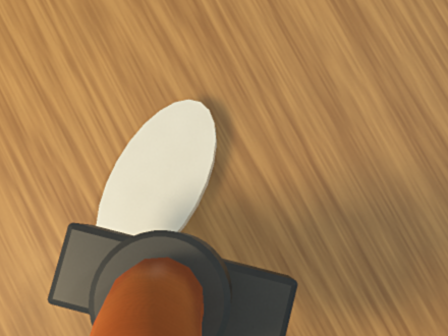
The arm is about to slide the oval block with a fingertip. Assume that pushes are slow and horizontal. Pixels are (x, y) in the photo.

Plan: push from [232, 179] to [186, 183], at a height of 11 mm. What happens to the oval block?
It slides along with almost no turn.
